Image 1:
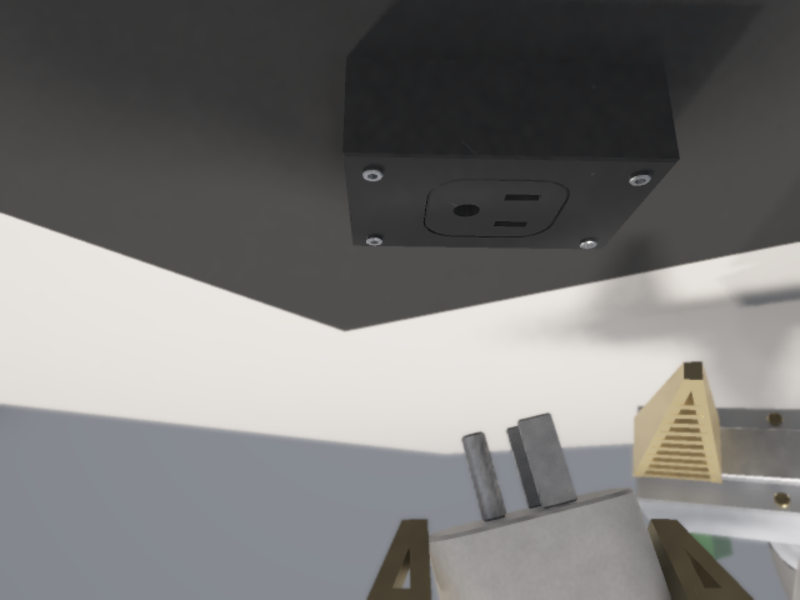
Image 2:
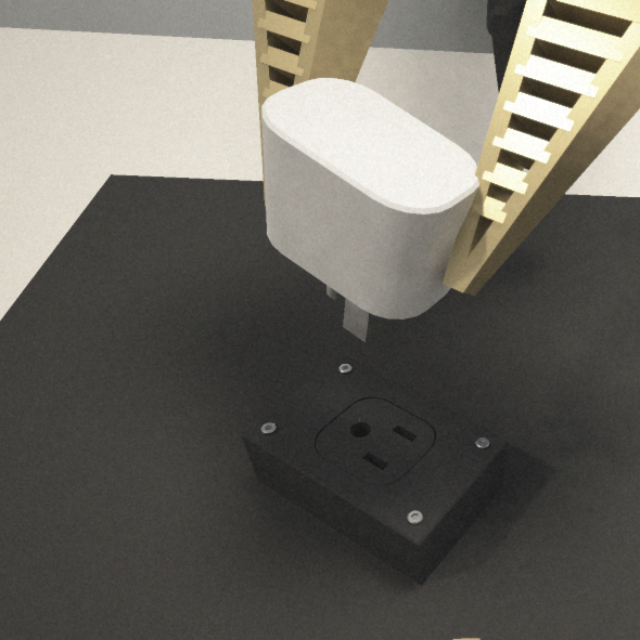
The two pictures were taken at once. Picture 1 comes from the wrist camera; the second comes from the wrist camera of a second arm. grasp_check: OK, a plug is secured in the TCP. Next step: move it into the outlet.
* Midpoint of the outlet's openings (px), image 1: [493, 211]
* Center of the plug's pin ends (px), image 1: [501, 426]
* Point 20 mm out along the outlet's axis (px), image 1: [497, 297]
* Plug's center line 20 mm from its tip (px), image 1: [531, 533]
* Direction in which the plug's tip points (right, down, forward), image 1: [-0.23, -0.92, 0.31]
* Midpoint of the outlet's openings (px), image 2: [376, 438]
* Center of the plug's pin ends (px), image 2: [356, 307]
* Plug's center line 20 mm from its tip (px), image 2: [364, 240]
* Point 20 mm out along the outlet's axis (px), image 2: [369, 389]
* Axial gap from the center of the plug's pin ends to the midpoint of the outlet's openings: 47 mm
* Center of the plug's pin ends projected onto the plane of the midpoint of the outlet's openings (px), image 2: [374, 437]
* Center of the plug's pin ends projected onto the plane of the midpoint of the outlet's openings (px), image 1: [490, 211]
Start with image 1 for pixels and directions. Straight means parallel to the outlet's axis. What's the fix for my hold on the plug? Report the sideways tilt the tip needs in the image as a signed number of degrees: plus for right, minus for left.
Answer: 13°
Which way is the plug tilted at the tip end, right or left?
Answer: Left
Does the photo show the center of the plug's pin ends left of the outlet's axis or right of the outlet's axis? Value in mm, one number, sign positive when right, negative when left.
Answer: -1
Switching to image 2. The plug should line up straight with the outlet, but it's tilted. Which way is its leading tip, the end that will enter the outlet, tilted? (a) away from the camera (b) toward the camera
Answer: a
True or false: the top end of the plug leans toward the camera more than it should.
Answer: True
